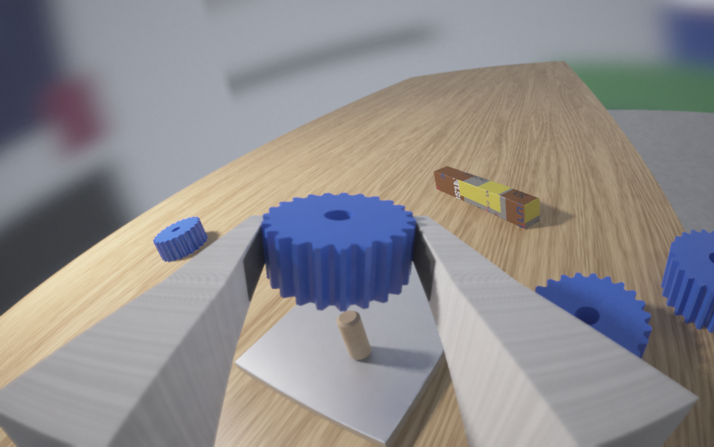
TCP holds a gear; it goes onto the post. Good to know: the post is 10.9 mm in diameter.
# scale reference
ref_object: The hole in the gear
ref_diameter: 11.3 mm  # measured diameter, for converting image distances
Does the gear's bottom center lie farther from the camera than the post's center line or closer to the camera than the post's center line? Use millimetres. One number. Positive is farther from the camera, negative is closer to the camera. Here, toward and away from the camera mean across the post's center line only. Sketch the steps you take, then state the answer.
Bottom at (338, 268), post at (347, 316)
Gap along the axis ≈ 23.6 mm
Pushed straight on, it lands at (353, 311)
Its miss has a component of 2.9 px farther from the camera
Scale that way ≈ 1.42 px/mm
Offset = 2.9 / 1.42 = 2.0 mm
Answer: 2.0

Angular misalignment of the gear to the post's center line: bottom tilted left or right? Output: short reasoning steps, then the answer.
Bottom at (338, 268)
20 mm back along its center line: (338, 223)
If it were straight, that would be at (324, 226)
The difference has a component of 14.2 px right
At about 2.61 px/mm, that's 14.2 / 2.61 = 5.4 mm
Its back end leans asin(5.4 / 20) = 16° that way, so its bottom points left
Answer: left
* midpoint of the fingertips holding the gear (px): (339, 231)
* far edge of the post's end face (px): (345, 311)
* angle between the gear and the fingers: 90°
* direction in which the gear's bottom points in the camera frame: [-0.02, 0.93, 0.37]
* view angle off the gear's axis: 61°
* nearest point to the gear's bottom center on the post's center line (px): (332, 273)
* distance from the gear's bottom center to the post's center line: 3.7 mm
